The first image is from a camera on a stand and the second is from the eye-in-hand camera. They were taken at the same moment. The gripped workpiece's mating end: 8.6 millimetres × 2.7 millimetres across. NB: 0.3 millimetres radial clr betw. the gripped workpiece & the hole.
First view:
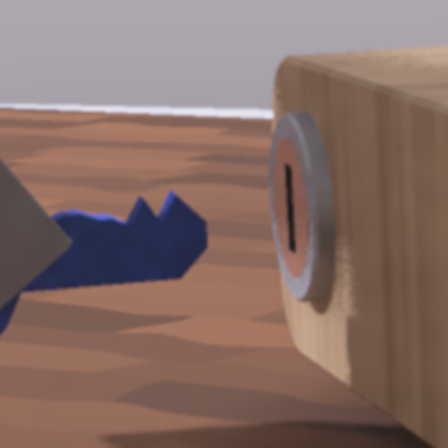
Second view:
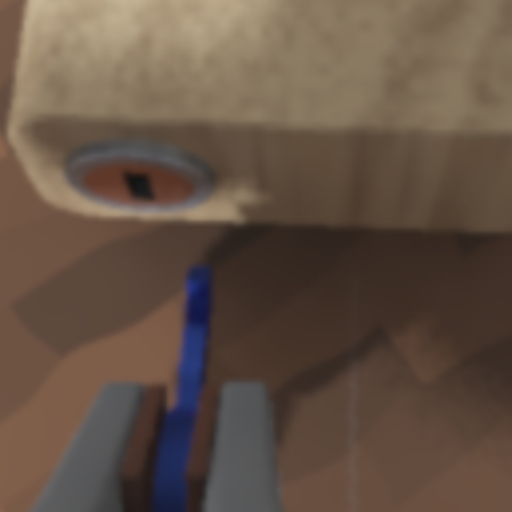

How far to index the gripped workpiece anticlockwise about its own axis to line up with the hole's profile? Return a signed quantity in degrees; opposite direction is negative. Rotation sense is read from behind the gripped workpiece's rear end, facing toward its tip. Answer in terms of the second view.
1
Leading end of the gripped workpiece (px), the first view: (204, 232)
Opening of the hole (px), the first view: (290, 208)
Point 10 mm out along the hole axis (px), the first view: (197, 215)
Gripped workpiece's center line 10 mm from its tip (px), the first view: (106, 240)
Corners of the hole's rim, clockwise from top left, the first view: (284, 162), (292, 165), (296, 254), (289, 250)
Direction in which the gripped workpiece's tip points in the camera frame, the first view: [0.95, -0.12, 0.28]
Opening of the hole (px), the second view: (139, 186)
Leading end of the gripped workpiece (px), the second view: (201, 269)
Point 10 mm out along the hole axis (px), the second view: (131, 257)
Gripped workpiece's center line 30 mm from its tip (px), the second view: (181, 503)
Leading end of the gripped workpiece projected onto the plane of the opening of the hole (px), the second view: (207, 190)
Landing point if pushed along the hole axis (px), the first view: (312, 223)
